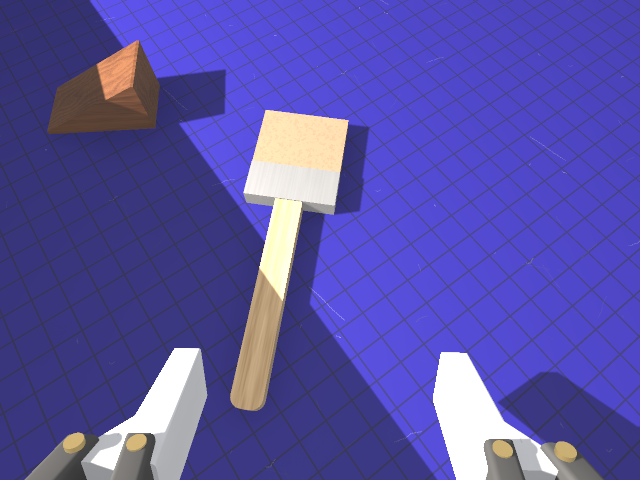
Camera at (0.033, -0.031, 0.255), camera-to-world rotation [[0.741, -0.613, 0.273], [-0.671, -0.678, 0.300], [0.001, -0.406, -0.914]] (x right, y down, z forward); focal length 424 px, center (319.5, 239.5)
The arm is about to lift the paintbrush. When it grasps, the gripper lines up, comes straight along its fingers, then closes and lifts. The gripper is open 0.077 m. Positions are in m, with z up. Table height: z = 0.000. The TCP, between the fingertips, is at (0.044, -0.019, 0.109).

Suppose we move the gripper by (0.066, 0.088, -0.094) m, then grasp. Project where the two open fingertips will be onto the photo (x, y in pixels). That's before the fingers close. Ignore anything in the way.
(243, 212) and (364, 214)

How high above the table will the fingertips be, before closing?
0.015 m

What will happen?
It's held firmly, and lifts cleanly.
